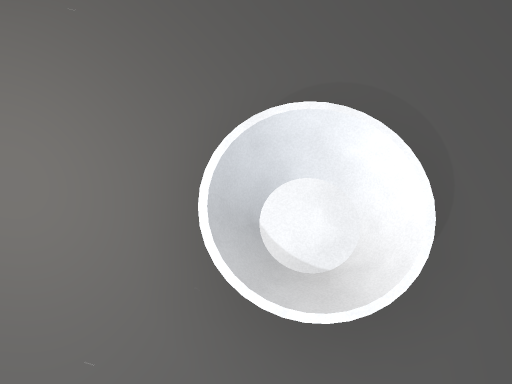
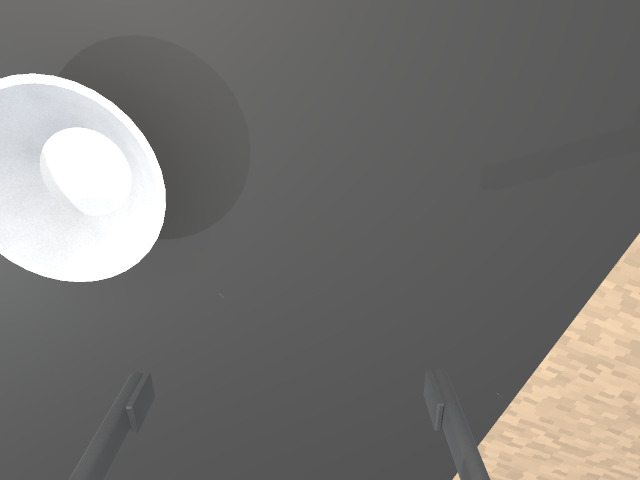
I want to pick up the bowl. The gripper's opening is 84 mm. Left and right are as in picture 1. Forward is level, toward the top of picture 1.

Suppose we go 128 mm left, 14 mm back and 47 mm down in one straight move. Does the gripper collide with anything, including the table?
No
